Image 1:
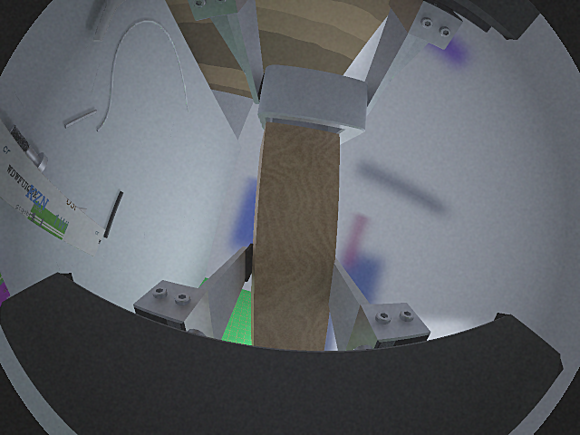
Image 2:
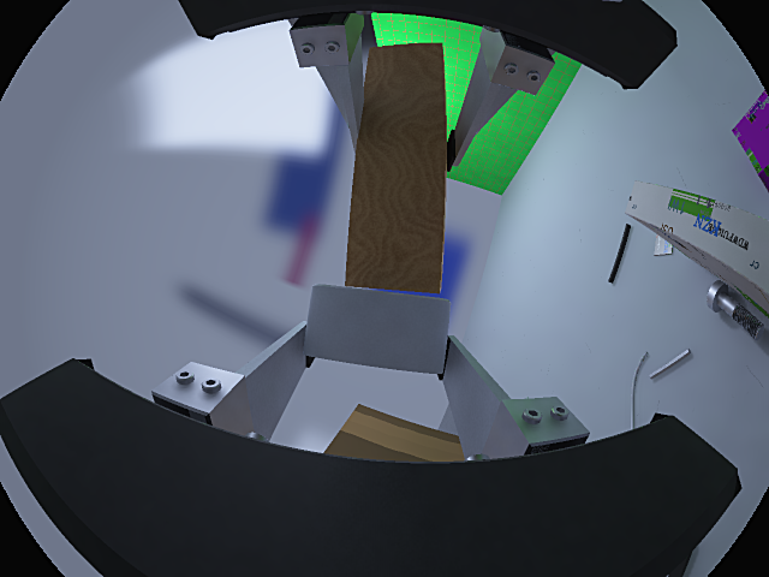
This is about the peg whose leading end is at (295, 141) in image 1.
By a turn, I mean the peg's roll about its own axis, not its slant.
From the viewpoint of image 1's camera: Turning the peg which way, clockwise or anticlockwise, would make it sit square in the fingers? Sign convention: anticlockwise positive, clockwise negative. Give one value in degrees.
12
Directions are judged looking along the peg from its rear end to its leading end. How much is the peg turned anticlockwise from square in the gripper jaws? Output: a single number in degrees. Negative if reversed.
-12
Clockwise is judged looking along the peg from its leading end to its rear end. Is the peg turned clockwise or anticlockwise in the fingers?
anticlockwise
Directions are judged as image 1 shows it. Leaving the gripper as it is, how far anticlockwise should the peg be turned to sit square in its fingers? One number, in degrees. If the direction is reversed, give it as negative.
12
